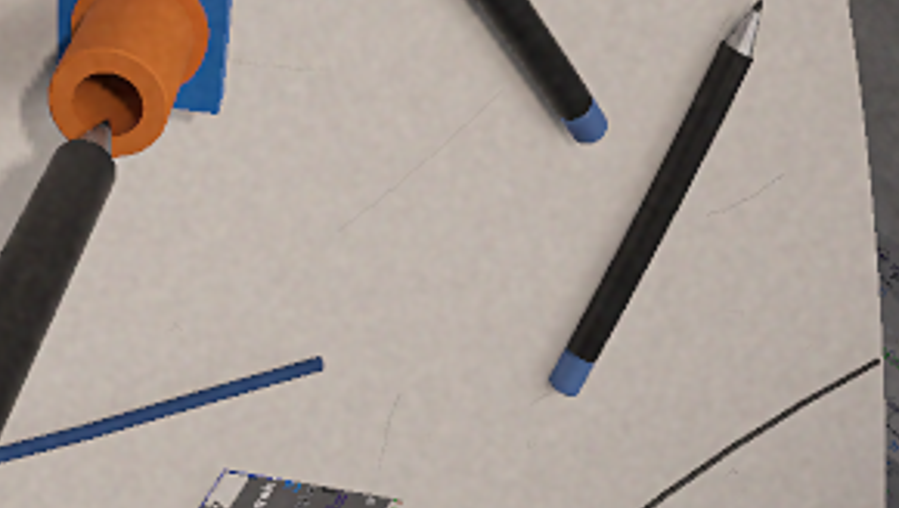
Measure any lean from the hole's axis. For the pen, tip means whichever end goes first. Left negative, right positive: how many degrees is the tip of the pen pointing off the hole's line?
2°
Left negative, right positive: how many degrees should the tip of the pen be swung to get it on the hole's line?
-2°
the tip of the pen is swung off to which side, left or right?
right
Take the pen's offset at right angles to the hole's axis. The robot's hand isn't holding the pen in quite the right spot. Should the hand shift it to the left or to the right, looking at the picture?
It should shift it to the left.
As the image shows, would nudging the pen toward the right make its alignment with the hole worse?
Yes
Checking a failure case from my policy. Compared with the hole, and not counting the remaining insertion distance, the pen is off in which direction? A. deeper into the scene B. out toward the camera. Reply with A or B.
A
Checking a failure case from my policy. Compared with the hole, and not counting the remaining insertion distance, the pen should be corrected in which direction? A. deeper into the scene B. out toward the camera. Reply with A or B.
B
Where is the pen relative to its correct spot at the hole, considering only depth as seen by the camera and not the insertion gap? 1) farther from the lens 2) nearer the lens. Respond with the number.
1
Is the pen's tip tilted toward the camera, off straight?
Yes.
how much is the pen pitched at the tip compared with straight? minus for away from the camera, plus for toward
+2°
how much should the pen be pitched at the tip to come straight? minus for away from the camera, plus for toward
-2°
